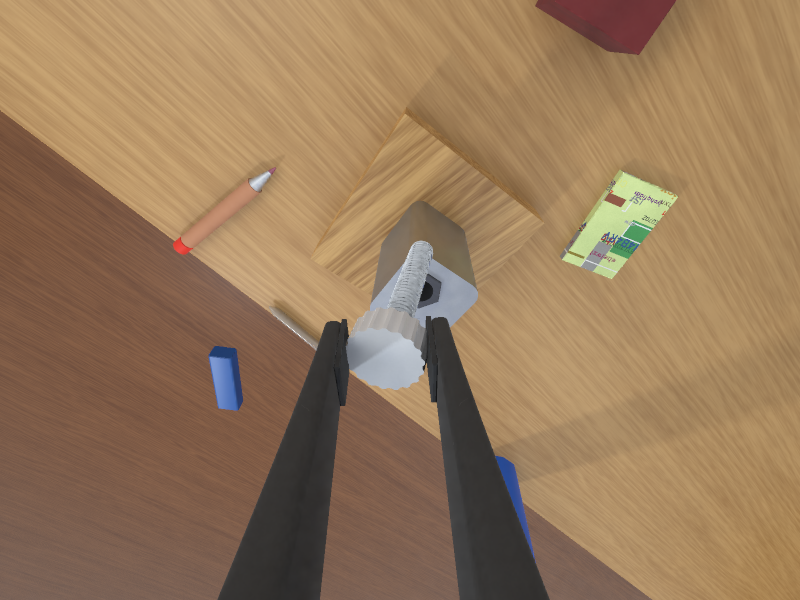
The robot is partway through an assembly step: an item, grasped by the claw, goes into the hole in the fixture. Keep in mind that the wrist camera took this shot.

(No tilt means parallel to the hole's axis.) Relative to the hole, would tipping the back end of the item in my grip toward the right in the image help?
Yes
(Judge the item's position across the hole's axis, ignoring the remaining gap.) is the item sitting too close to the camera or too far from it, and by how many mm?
too close to the camera, 25 mm
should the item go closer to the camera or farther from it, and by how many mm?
farther from the camera, 25 mm
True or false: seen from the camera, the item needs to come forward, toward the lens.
False
